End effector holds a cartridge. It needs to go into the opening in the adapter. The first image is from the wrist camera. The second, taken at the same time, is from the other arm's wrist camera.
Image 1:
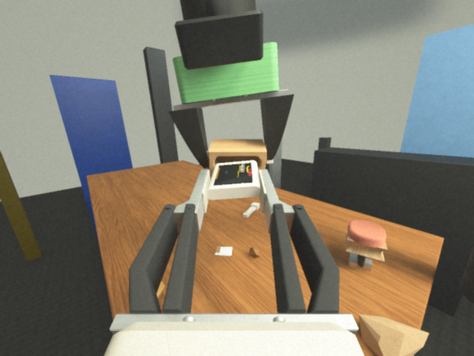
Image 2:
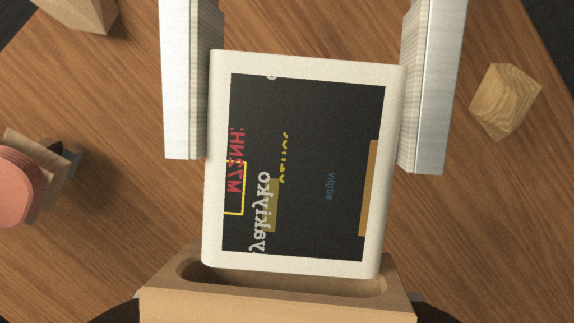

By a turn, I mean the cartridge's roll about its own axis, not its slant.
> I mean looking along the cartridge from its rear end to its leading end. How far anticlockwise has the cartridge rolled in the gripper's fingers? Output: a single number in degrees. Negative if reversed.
7
